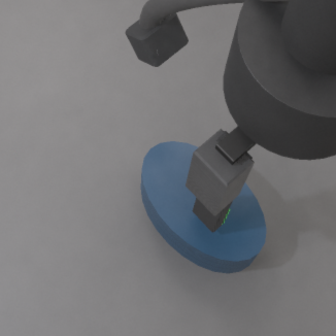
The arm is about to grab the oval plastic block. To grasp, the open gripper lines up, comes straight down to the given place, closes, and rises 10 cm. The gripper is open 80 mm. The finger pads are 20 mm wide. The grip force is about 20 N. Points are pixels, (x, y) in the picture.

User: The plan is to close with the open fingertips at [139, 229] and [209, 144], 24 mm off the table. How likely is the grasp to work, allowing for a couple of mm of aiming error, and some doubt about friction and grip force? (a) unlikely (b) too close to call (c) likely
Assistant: c
